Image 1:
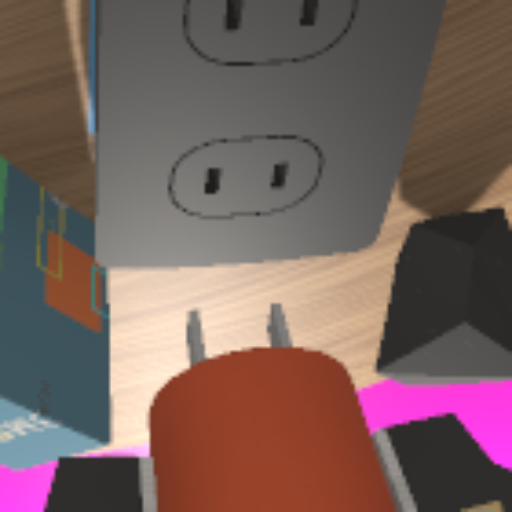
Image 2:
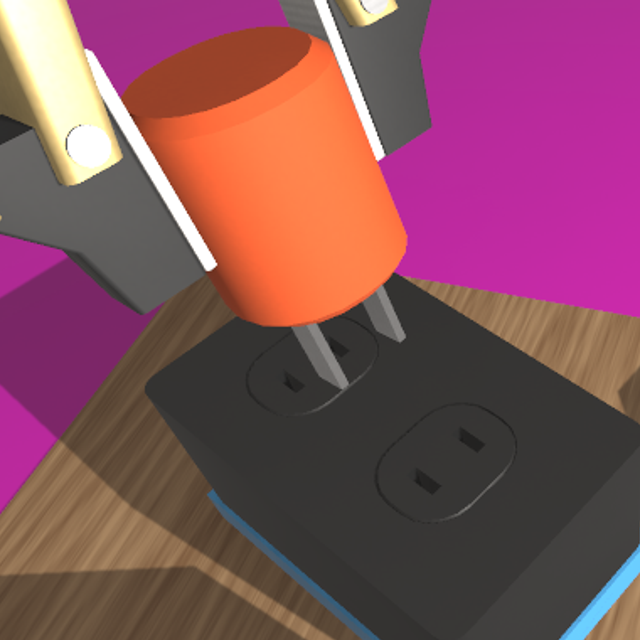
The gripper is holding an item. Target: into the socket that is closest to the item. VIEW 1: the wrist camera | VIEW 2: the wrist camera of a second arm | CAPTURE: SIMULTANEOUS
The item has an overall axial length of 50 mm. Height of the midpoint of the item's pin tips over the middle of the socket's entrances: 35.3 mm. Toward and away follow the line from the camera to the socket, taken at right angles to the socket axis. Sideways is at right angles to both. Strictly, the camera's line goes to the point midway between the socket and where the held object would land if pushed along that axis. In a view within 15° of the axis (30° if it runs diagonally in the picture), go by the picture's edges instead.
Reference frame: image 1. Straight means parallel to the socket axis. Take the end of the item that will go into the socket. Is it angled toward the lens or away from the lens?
Away from the lens
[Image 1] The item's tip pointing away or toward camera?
away
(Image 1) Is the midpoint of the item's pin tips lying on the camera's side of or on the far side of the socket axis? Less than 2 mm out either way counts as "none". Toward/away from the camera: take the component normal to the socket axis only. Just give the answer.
Camera's side
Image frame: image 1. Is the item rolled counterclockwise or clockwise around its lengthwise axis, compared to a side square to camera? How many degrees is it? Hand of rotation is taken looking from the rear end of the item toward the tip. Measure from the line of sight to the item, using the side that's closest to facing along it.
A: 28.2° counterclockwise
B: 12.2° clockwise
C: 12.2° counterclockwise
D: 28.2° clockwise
B
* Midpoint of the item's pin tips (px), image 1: [233, 318]
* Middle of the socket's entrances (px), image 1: [246, 178]
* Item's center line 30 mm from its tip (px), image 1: [261, 462]
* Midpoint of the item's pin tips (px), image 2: [363, 358]
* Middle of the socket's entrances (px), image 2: [446, 459]
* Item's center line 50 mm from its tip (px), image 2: [218, 71]
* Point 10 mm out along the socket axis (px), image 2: [438, 430]
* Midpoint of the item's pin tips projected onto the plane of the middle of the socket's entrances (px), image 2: [405, 473]
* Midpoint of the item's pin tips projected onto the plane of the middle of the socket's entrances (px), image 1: [209, 166]
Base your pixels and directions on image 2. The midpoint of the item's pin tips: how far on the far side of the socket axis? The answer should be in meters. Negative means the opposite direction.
-0.0001
